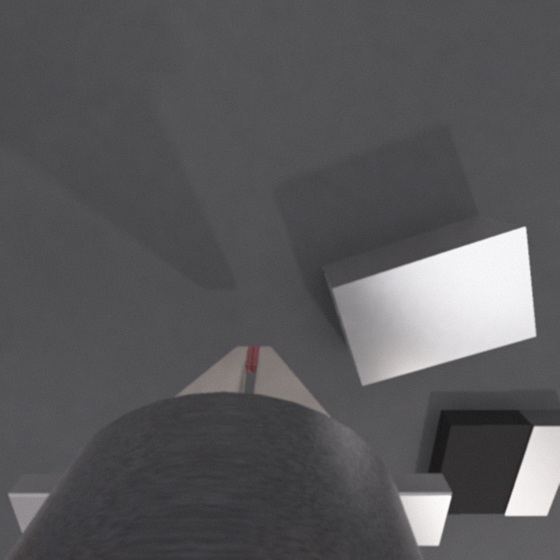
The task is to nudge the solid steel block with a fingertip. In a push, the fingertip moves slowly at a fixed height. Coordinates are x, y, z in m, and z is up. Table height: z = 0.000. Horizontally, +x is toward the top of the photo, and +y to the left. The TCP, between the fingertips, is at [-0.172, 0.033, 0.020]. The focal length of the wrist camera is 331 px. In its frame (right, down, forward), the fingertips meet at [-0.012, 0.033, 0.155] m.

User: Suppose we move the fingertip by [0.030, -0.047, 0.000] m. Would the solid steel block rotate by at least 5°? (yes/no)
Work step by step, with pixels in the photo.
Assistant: The push goes from [254, 349] to [359, 289].
In the photo, it goes mostly right.
The center of mass is at [421, 298]. Projected to the push's height, it's at [426, 303].
The push's line passes above the center of mass.
Pushing right, above the center of mass, turns it clockwise.
Answer: yes

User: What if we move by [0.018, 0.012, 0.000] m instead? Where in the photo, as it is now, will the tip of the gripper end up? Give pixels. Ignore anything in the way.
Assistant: [226, 314]

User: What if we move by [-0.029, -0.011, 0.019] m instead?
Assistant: [277, 429]
